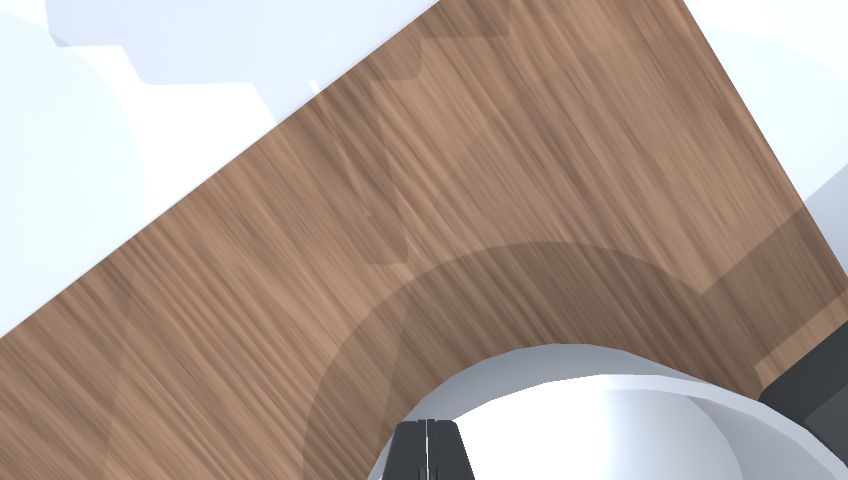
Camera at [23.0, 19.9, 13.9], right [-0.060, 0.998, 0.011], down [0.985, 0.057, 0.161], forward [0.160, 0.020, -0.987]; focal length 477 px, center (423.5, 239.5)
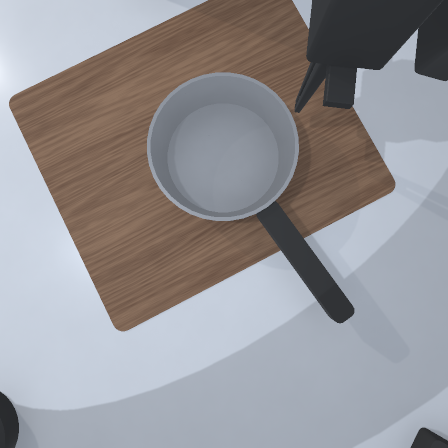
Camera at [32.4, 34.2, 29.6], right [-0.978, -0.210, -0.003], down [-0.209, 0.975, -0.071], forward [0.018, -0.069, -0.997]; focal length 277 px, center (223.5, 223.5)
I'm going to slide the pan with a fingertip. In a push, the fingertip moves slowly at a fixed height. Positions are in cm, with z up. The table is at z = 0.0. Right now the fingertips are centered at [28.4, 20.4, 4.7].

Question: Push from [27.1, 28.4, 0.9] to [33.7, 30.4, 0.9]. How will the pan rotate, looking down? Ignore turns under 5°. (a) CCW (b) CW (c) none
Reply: b
